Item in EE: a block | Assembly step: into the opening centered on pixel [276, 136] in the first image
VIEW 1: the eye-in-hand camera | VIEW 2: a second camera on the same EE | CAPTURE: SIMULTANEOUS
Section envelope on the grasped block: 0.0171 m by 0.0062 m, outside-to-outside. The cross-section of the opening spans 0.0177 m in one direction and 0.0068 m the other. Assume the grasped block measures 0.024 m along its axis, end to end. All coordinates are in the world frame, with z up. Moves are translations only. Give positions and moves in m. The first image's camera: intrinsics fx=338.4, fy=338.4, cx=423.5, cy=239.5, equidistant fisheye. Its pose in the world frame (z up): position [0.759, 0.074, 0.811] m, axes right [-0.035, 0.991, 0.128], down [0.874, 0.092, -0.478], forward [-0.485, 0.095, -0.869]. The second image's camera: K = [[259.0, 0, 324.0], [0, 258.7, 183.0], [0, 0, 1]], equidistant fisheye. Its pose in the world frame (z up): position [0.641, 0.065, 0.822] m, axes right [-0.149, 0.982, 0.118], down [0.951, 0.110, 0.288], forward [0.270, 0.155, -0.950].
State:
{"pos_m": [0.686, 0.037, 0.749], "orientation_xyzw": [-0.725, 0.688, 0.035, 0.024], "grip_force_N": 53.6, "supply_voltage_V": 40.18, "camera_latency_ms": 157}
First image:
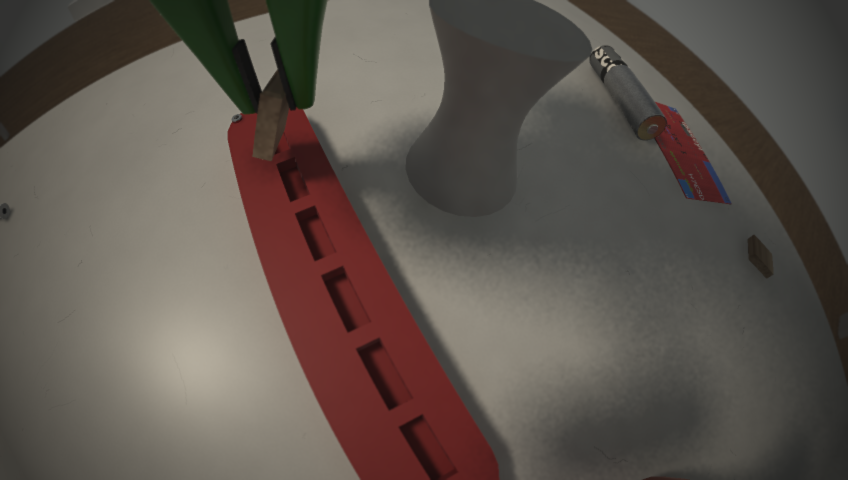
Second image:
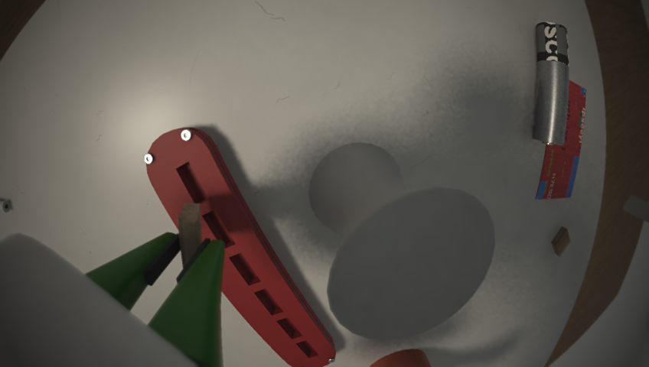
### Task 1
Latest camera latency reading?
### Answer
157 ms
